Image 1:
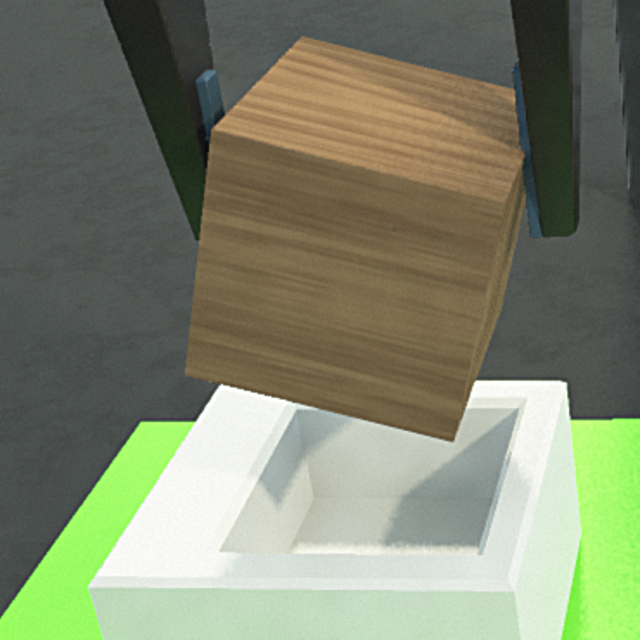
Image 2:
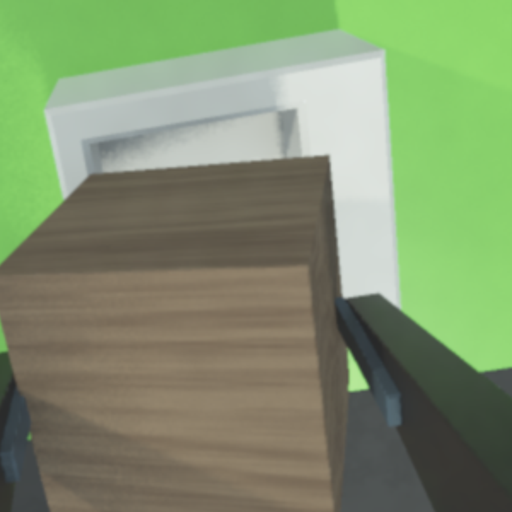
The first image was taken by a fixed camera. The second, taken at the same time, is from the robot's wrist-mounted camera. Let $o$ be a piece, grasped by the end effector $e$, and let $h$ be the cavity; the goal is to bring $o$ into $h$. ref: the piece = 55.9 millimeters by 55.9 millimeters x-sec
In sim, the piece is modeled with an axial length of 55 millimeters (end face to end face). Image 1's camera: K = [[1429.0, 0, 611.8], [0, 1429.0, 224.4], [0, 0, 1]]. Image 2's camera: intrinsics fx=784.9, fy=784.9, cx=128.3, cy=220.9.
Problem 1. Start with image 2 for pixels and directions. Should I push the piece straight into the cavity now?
Not yet. Tilt the piece's back end 17° right, pivoting on its leading end. Then guide it straight in.

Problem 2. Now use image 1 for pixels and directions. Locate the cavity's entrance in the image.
(377, 469)

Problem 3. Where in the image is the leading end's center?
(355, 340)

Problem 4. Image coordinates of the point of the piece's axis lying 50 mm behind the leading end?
(390, 136)

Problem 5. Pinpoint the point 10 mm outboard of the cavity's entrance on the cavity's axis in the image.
(370, 432)

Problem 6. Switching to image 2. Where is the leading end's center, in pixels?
(220, 274)

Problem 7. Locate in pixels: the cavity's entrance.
(207, 225)

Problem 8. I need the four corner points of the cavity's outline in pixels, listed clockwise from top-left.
(89, 145), (298, 109), (318, 299), (125, 330)

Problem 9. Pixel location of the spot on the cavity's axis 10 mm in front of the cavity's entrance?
(211, 238)

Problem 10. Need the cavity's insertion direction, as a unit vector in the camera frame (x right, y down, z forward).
[0.00, -0.34, 0.94]

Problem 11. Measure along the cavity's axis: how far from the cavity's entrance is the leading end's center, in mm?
34.1 mm

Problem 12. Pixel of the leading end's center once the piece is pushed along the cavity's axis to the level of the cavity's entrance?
(207, 224)

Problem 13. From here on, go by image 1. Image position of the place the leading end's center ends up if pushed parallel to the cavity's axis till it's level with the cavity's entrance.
(377, 469)
